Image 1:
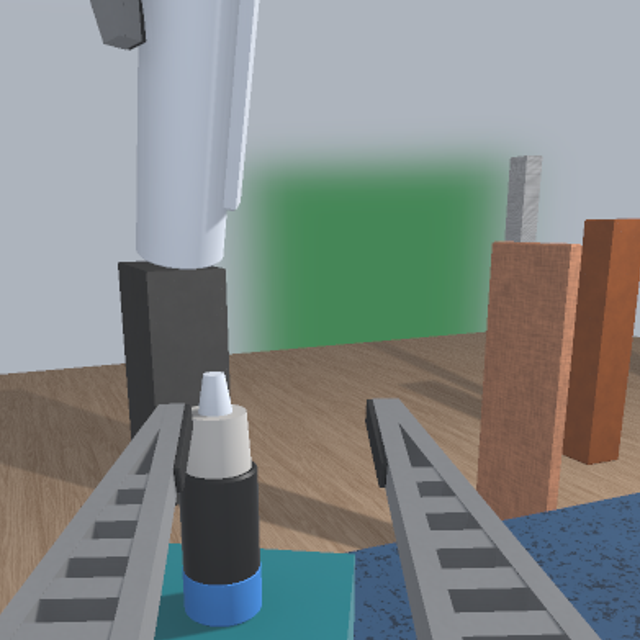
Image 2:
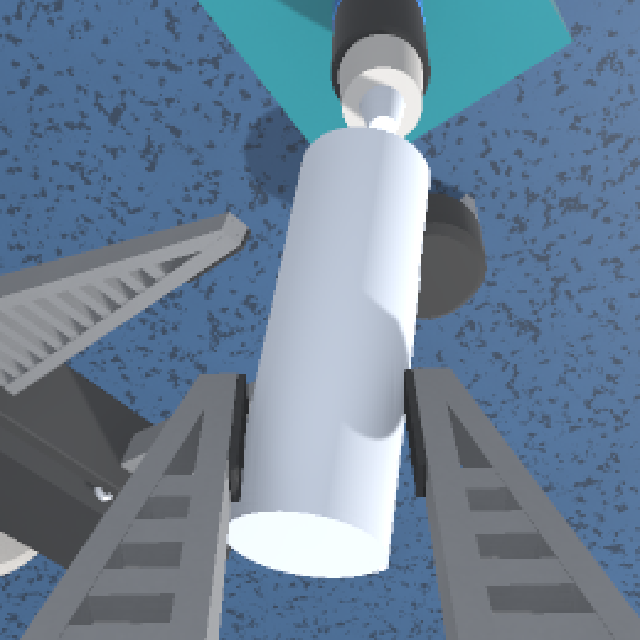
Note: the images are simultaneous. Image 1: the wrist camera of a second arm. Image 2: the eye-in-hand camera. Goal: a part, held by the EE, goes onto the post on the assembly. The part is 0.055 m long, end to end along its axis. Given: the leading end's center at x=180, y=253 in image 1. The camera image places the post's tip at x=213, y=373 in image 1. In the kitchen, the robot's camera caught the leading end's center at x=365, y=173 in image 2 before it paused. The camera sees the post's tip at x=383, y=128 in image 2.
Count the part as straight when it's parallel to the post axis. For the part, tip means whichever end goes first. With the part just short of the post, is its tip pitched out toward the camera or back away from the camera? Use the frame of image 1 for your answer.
Back away from the camera
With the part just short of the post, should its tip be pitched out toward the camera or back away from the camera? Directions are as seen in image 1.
Out toward the camera
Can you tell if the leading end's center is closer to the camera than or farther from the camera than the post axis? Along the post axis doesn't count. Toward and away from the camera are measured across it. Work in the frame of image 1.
Farther
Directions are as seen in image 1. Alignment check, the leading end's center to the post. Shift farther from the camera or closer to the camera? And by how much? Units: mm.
Closer, 2.3 mm
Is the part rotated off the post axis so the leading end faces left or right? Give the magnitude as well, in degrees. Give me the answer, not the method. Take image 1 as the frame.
Left, 6°
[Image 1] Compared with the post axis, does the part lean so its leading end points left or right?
Left
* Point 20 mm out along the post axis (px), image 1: x=209, y=279
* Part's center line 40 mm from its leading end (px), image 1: x=190, y=34
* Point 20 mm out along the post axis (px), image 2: x=385, y=189
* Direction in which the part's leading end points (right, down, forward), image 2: [0.14, -0.84, 0.53]
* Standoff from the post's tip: 25.3 mm
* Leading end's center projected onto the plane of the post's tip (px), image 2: x=364, y=96
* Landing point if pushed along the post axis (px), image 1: x=186, y=372
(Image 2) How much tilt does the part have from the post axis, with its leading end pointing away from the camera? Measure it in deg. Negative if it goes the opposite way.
-18
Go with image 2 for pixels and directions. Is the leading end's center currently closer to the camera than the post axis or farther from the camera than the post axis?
Closer
